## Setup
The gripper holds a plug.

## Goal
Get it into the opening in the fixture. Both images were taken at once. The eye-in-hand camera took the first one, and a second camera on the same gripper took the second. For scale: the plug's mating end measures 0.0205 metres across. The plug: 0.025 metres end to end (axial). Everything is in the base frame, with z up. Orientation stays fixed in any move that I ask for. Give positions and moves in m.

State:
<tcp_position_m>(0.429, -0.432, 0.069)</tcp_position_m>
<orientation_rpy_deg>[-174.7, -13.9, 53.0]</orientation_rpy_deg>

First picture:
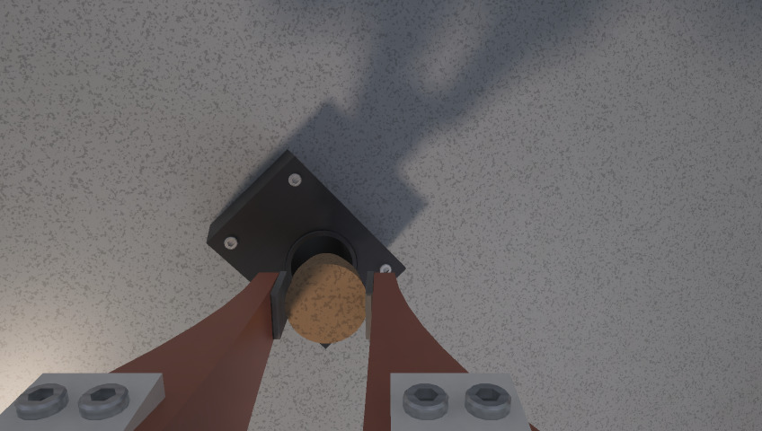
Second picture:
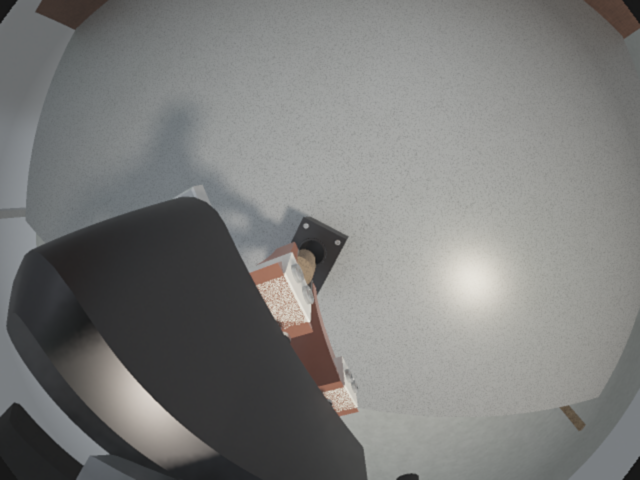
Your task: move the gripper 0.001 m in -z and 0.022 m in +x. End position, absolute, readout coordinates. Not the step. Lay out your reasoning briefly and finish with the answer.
Now at (0.429, -0.432, 0.069)
Move by (0.022, 0.000, -0.001)
x: 0.429 + 0.022 = 0.451
y: -0.432 + 0.000 = -0.432
z: 0.069 - 0.001 = 0.068
=> (0.451, -0.432, 0.068)

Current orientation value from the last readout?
[-174.7, -13.9, 53.0]
